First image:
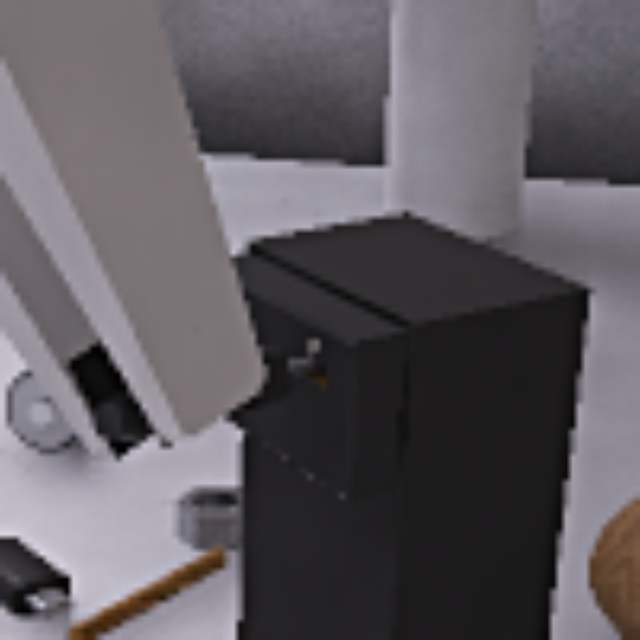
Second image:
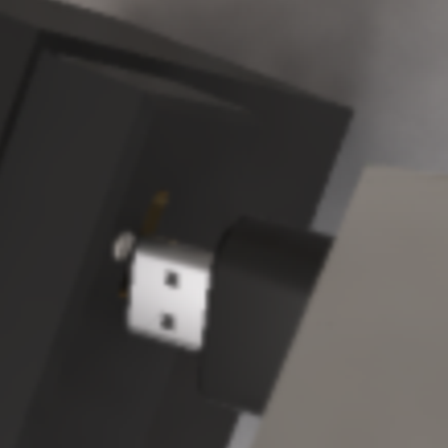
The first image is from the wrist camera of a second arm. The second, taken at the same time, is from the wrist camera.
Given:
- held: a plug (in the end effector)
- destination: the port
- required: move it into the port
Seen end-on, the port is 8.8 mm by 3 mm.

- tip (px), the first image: x=302, y=366
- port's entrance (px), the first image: x=314, y=371
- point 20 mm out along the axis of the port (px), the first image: x=202, y=394
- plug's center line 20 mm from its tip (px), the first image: x=198, y=395
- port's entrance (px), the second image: x=143, y=244
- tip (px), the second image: x=136, y=282
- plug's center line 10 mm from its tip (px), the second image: x=260, y=316
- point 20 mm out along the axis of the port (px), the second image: x=384, y=342
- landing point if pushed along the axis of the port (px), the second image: x=129, y=279
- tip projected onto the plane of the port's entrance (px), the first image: x=305, y=366
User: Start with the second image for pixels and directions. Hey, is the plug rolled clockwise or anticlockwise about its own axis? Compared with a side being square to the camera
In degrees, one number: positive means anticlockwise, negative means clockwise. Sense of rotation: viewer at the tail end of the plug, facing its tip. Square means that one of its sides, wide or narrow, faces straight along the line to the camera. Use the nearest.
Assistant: 30
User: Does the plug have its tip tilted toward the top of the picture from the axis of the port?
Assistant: no
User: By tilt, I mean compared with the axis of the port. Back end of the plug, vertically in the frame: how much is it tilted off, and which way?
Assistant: 7°, up
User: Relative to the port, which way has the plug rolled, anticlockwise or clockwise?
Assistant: anticlockwise
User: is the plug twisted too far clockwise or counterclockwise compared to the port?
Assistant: counterclockwise
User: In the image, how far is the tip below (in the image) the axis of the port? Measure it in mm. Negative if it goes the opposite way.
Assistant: 2.8
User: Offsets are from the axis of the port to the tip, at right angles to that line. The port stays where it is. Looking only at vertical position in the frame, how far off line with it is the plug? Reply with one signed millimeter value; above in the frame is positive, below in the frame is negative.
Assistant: -2.8 mm
